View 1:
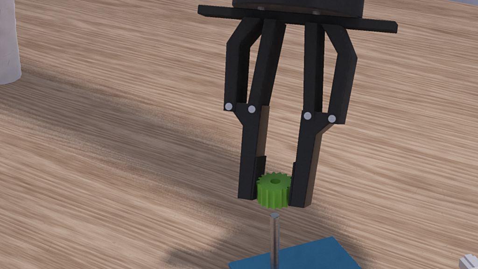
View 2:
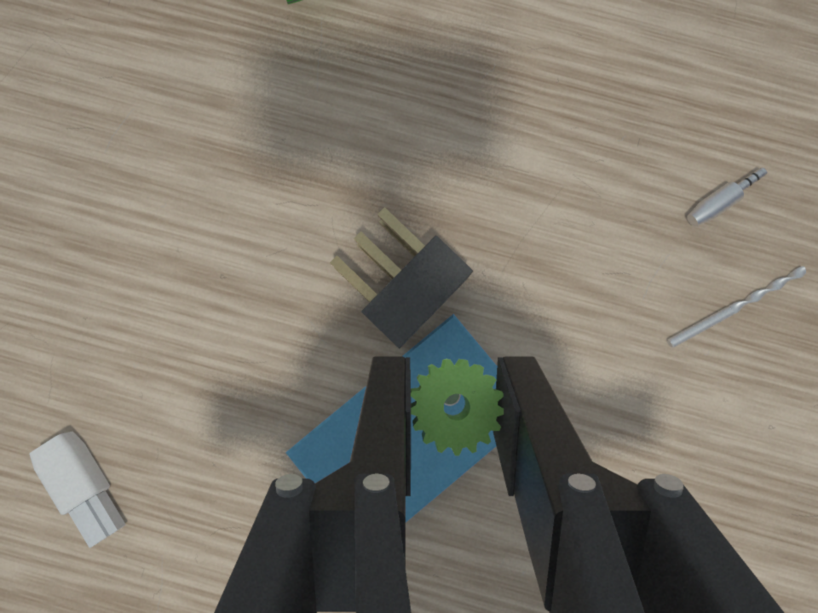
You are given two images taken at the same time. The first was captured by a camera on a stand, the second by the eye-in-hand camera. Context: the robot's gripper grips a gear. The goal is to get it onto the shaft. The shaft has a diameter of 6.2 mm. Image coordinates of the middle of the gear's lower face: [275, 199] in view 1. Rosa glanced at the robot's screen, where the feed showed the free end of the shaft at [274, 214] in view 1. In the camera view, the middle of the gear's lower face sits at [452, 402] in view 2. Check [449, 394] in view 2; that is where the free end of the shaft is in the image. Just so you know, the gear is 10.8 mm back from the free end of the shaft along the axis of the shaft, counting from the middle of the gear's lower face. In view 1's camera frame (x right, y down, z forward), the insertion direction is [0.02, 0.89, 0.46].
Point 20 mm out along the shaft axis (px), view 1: [274, 188]
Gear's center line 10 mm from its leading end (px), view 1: [275, 185]
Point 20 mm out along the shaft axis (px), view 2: [455, 400]
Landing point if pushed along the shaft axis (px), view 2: [449, 399]
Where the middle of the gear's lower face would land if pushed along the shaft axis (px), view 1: [275, 213]
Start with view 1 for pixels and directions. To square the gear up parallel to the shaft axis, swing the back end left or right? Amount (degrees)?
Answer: 0°
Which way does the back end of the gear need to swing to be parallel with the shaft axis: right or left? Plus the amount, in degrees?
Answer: 0°
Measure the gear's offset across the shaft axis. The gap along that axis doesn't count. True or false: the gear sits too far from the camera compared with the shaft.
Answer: True
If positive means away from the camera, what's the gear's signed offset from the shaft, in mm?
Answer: +1.3 mm
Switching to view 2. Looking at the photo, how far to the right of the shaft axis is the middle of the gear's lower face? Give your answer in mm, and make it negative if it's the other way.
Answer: 0.0
